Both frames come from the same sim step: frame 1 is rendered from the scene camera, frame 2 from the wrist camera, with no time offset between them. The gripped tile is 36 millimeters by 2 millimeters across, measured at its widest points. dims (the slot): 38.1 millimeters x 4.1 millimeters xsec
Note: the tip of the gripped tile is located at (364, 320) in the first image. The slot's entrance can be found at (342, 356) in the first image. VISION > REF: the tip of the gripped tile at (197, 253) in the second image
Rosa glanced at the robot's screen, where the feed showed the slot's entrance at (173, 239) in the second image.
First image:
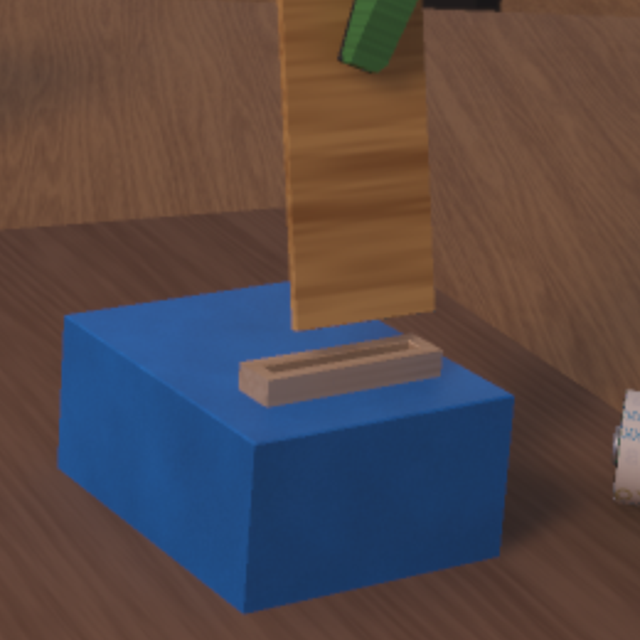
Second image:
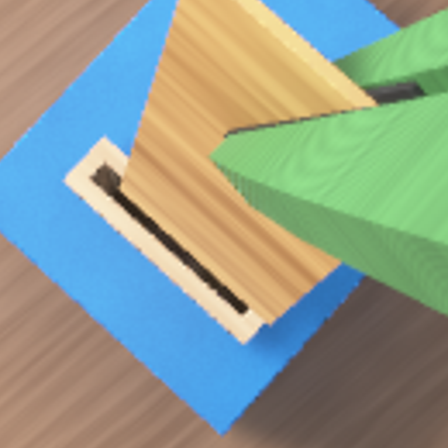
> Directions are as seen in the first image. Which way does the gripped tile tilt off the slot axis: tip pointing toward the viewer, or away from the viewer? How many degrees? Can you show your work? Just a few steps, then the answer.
If it were straight, the gripped tile would be seen about 70° from end-on
It's seen about 80° from end-on
Its back end leans 80 - 70 = 10° away from the viewer, so its tip points toward the viewer
=> 10 deg toward
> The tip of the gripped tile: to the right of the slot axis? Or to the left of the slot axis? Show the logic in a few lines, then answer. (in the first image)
Tip at (364, 320), slot at (342, 356)
Gap along the axis ≈ 7.1 mm
Pushed straight in, it lands at (362, 351)
Its miss has a component of 19.1 px to the right
Scale that way ≈ 4.66 px/mm
Offset = 19.1 / 4.66 = 4.1 mm
=> Right
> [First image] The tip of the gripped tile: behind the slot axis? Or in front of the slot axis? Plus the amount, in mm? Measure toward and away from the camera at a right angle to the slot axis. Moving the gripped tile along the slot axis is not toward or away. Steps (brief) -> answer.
Tip at (364, 320), slot at (342, 356)
Gap along the axis ≈ 7.1 mm
Pushed straight in, it lands at (362, 351)
Its miss has a component of 5.9 px away from the viewer
Scale that way ≈ 1.64 px/mm
Offset = 5.9 / 1.64 = 3.6 mm
=> 3.6 mm behind
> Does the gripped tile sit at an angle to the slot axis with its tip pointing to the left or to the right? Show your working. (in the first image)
Tip at (364, 320)
50 mm back along its center line: (354, 89)
If it were straight, that would be at (381, 97)
The difference has a component of 27.6 px to the left
At about 4.75 px/mm, that's 27.6 / 4.75 = 5.8 mm
Its back end leans asin(5.8 / 50) = 7° that way, so its tip points to the right
=> Right
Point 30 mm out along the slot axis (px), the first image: (352, 223)
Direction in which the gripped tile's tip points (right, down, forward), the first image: [0.05, 1.00, 0.08]
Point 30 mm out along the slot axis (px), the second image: (170, 218)
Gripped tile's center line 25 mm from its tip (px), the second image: (221, 214)
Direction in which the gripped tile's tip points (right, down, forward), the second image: [-0.13, 0.27, 0.95]
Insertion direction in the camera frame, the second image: [0.02, 0.12, 0.99]
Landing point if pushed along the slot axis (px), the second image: (197, 256)
